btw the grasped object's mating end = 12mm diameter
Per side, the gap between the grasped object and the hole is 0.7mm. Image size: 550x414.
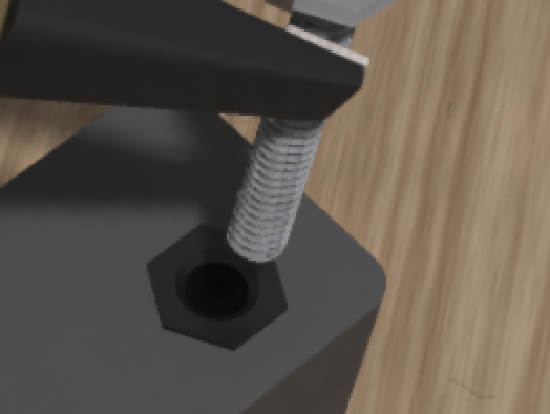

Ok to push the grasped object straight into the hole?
No. Tilt the grasped object's top 3 degrees left and 9 degrees closer to the camera, pivoting on its tip. Move the grasped object 6 mm left. Then slide it straight in.
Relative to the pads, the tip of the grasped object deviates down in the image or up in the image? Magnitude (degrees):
down, 15 degrees
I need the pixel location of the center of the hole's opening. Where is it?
(217, 284)
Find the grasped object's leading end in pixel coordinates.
(255, 240)
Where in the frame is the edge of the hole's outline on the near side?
(211, 311)
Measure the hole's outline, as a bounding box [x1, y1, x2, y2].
[184, 256, 249, 312]
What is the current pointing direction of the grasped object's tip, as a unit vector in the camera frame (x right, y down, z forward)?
[-0.11, 0.59, 0.80]
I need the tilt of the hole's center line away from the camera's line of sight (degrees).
32 degrees
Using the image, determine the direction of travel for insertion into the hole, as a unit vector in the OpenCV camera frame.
[-0.03, 0.47, 0.88]
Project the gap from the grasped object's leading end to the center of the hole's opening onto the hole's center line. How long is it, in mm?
20 mm
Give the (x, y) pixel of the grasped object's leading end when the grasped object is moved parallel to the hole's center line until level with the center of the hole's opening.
(244, 292)
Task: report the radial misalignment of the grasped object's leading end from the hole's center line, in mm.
6 mm
